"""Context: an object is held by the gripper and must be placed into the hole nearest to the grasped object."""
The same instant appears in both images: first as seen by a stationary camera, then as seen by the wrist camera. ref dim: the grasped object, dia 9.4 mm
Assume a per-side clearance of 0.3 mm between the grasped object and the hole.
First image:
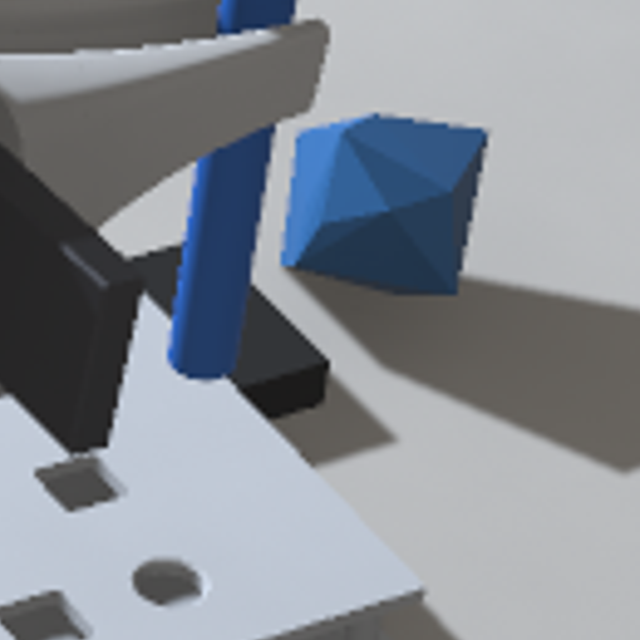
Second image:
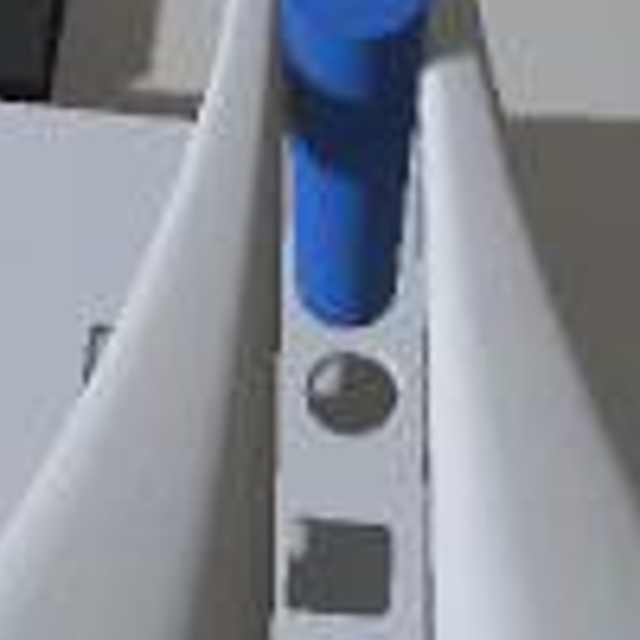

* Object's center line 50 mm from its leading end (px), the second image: (353, 59)
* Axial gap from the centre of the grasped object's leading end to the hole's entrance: 38.3 mm
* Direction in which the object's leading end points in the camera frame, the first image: [-0.03, 0.70, 0.72]
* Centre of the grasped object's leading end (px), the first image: (201, 359)
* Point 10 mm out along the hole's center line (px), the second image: (354, 368)
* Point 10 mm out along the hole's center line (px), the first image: (178, 527)
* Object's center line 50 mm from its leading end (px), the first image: (252, 42)
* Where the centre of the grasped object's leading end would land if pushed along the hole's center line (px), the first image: (170, 579)
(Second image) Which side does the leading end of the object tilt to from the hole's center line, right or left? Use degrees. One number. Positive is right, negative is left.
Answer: -1
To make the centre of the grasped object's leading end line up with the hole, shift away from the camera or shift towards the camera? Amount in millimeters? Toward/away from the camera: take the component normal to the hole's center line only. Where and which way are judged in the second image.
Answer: Towards, 0.5 mm
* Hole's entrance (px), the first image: (170, 582)
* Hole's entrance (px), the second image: (354, 391)
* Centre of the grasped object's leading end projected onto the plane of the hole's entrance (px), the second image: (349, 387)
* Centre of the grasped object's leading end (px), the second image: (346, 284)
